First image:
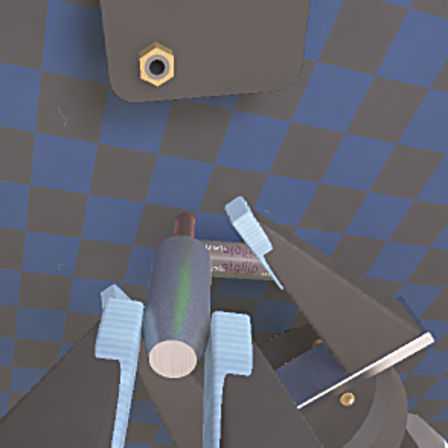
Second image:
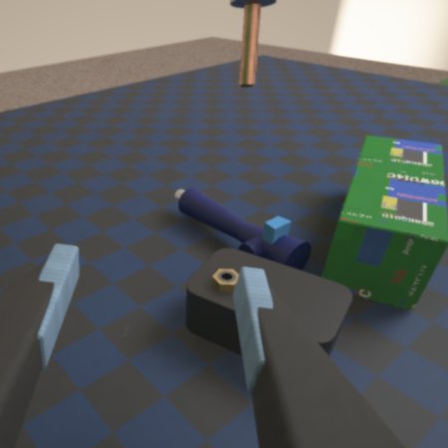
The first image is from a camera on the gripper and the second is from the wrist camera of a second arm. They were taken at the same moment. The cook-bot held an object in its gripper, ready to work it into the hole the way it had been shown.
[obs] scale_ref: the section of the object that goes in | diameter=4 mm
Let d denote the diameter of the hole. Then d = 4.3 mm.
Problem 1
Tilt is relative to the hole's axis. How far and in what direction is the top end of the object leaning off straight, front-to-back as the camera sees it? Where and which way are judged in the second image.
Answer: 16° away from the camera
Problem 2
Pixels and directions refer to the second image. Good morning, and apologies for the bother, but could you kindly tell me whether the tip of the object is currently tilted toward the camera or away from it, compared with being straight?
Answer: Toward
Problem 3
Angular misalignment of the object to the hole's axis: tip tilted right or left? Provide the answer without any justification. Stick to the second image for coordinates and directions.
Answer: Right
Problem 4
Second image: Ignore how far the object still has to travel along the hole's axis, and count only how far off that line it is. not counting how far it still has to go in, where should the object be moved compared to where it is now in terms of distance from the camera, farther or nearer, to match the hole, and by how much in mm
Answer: farther, 1.3 mm
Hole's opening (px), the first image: (157, 67)
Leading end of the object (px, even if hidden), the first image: (185, 220)
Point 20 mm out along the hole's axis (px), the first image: (163, 106)
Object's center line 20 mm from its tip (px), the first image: (181, 267)
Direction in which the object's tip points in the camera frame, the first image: [0.05, -0.62, 0.78]
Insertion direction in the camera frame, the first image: [-0.11, -0.78, 0.61]
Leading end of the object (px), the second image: (246, 87)
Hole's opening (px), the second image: (226, 276)
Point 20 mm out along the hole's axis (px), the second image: (231, 229)
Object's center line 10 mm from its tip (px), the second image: (250, 41)
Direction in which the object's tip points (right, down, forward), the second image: [0.01, 0.91, 0.42]
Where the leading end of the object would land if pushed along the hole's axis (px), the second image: (226, 278)
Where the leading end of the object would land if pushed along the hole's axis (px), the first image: (159, 71)
